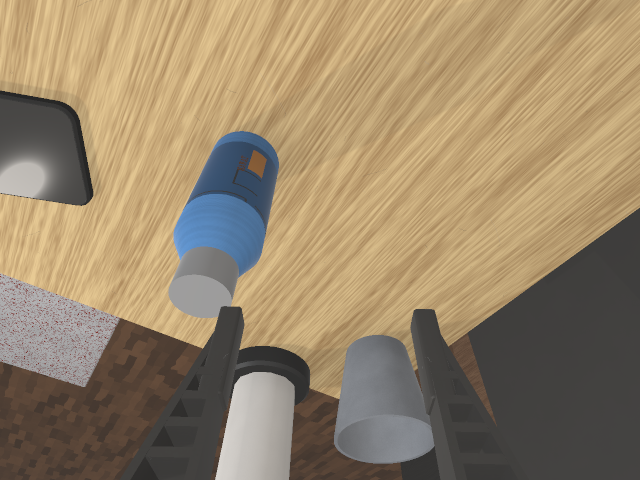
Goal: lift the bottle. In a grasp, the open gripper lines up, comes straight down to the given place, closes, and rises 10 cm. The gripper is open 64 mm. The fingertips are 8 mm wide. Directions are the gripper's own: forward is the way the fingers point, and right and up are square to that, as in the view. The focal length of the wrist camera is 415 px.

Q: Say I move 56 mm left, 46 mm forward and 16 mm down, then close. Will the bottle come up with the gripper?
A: Yes.

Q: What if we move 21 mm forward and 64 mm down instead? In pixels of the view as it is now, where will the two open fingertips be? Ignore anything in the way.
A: [264, 367] and [388, 369]

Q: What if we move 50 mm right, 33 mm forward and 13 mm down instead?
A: [365, 281] and [505, 283]

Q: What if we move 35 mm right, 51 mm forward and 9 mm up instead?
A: [334, 220] and [474, 221]

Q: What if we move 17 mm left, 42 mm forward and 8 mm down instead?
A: [224, 258] and [360, 259]
